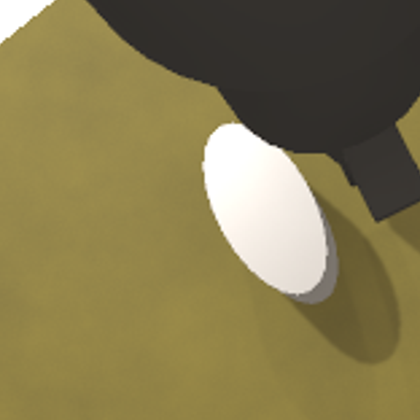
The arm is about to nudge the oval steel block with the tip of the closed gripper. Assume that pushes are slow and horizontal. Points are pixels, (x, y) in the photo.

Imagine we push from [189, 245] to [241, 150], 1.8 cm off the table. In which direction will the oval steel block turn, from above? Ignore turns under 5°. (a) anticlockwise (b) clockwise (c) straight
b
